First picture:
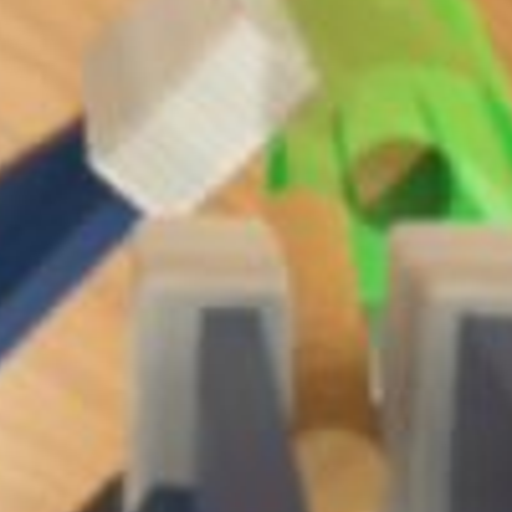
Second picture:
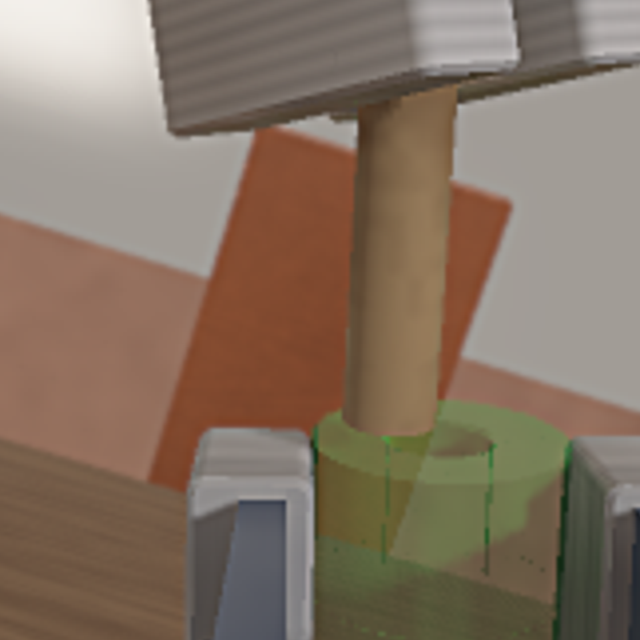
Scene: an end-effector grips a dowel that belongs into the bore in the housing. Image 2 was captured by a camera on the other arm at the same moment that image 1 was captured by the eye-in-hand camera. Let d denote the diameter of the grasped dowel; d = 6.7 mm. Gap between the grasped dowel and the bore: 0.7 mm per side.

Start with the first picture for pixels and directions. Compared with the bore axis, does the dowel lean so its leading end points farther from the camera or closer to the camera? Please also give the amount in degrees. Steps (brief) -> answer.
If it were straight, the dowel would be seen about 28° from end-on
It's seen about 30° from end-on
Its tail end leans 30 - 28 = 2° farther from the camera, so its leading end points closer to the camera
Answer: 2° closer

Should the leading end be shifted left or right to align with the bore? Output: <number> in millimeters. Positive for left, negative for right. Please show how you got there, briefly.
Leading end at (298, 227), bore at (399, 188)
Gap along the axis ≈ 3.4 mm
Pushed straight in, it lands at (295, 205)
Its miss has a component of 105.2 px left
Scale that way ≈ 13.58 px/mm
Offset = 105.2 / 13.58 = 7.7 mm
Answer: -7.7
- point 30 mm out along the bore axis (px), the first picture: (457, 413)
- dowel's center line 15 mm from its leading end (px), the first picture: (313, 340)
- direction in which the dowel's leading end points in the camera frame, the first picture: [0.02, -0.44, 0.90]
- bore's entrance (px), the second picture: (440, 438)
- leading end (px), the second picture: (388, 420)
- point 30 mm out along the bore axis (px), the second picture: (457, 42)
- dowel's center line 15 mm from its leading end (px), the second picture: (400, 216)
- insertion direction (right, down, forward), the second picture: [-0.02, 0.97, 0.22]
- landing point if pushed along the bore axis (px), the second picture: (387, 465)

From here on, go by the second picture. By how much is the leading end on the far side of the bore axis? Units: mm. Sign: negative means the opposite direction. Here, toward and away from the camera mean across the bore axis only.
-6.7

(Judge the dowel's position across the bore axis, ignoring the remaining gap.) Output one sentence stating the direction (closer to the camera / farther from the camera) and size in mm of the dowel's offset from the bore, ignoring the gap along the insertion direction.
The dowel is 6.7 mm closer to the camera.
